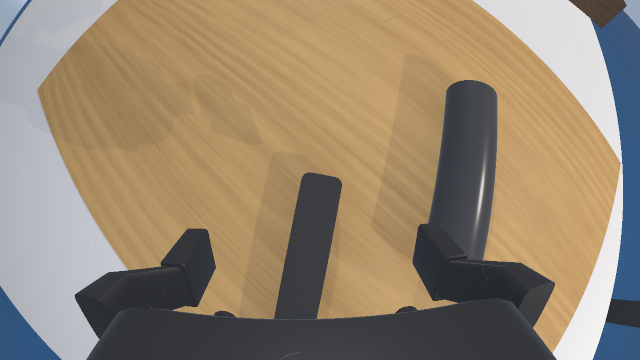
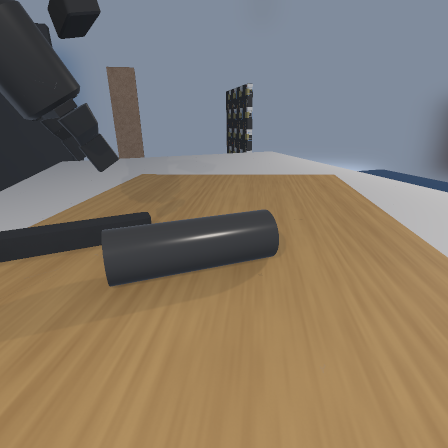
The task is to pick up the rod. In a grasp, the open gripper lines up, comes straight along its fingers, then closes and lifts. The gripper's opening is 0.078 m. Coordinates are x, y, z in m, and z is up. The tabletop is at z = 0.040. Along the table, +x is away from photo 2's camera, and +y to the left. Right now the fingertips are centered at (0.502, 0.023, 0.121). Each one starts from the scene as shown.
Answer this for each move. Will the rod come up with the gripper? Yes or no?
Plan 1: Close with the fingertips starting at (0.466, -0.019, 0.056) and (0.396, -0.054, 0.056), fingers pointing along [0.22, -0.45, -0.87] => Yes
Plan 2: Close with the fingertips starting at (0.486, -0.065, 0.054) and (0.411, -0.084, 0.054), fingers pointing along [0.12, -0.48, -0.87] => Yes
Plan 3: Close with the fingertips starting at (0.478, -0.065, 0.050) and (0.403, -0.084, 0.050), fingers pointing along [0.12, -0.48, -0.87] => Yes
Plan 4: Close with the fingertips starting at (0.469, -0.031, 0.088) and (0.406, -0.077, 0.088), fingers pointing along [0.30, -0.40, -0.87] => No
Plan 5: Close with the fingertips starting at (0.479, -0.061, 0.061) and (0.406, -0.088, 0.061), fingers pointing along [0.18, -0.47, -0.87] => Yes
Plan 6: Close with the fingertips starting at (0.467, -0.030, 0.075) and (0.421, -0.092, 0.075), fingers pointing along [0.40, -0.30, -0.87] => No
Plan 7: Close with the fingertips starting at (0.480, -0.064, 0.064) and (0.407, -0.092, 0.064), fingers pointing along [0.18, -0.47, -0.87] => Yes
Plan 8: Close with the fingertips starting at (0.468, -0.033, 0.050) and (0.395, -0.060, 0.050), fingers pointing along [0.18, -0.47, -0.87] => Yes
